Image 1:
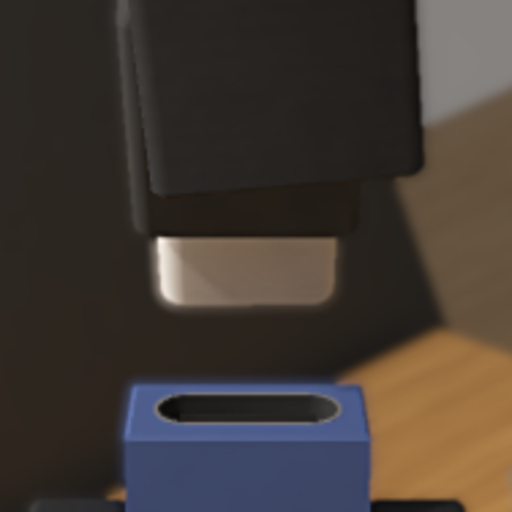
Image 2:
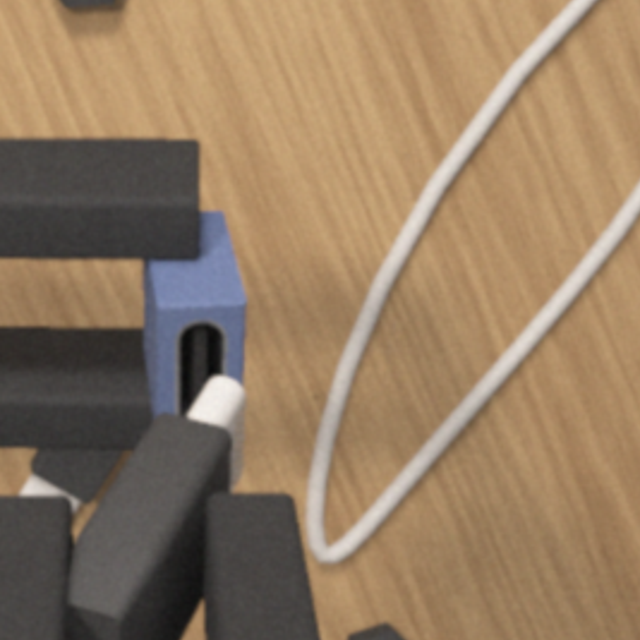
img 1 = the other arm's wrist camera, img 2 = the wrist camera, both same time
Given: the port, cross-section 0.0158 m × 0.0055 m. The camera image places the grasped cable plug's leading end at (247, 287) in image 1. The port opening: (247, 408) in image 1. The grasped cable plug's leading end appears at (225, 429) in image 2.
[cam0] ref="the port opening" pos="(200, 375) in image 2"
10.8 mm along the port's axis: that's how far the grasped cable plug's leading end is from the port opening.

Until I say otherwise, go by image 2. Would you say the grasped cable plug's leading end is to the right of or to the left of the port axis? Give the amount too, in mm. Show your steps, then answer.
Tip at (225, 429), port at (200, 375)
Gap along the axis ≈ 10.8 mm
Pushed straight in, it lands at (214, 375)
Its miss has a component of 13.5 px right
Scale that way ≈ 8.11 px/mm
Offset = 13.5 / 8.11 = 1.7 mm
Answer: 1.7 mm right
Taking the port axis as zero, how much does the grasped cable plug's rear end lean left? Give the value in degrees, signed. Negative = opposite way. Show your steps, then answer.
Tip at (225, 429)
30 mm back along its center line: (124, 601)
If it were straight, that would be at (264, 619)
The difference has a component of 134.6 px left
At about 10.18 px/mm, that's 134.6 / 10.18 = 13.2 mm
Its rear end leans asin(13.2 / 30) = 26° that way, so its tip points right
Answer: 26
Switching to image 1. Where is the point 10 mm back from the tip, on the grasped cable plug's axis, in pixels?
(246, 205)
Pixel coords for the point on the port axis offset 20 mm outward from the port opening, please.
(247, 192)
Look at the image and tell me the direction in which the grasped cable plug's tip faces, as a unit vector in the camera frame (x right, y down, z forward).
[0.01, 0.70, 0.71]
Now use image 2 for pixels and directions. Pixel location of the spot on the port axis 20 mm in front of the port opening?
(220, 481)
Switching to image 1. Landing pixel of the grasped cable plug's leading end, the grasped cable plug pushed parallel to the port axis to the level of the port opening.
(247, 400)
